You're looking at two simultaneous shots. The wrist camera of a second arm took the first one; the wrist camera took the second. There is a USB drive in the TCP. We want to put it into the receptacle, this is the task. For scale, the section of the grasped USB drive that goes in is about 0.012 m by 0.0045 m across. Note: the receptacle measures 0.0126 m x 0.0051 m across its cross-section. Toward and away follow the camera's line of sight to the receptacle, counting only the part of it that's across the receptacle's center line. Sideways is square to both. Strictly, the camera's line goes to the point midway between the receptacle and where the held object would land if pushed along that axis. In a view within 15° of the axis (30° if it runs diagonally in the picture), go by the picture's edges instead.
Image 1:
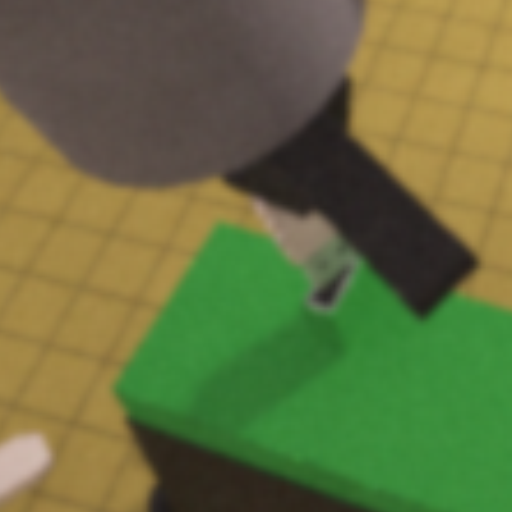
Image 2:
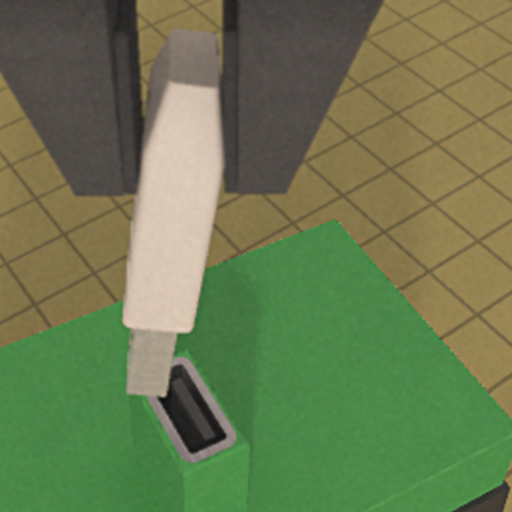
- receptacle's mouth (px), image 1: (332, 281)
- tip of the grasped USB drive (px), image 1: (335, 267)
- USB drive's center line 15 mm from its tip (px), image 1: (313, 226)
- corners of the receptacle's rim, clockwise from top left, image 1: (335, 255), (354, 261), (330, 307), (310, 301)
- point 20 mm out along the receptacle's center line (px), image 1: (316, 232)
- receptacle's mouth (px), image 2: (186, 407)
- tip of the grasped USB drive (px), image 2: (148, 355)
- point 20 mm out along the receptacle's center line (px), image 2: (182, 299)
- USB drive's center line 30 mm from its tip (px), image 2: (180, 143)
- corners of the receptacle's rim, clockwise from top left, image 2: (145, 378), (182, 362), (228, 438), (190, 455)
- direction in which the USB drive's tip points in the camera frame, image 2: [-0.16, 0.77, 0.62]
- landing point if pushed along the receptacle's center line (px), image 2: (151, 409)
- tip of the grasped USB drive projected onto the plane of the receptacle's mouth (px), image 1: (344, 292)
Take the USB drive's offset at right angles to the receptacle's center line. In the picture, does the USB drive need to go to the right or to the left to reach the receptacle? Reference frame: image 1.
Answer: It needs to go to the left.
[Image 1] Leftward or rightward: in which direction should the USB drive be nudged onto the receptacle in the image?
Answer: Leftward
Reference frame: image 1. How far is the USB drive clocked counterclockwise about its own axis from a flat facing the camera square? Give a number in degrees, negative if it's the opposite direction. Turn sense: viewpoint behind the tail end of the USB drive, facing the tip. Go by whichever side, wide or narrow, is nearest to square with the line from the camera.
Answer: 12
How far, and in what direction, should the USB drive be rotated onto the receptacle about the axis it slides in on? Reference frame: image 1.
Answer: 27 degrees counterclockwise
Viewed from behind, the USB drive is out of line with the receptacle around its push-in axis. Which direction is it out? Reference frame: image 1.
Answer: Clockwise
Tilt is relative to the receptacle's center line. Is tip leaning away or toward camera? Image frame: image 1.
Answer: toward
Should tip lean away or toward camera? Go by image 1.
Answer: away
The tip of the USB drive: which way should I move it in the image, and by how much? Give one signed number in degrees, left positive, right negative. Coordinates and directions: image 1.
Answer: 7°
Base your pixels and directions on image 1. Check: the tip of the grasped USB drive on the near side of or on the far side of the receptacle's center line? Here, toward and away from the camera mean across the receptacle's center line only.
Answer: near side
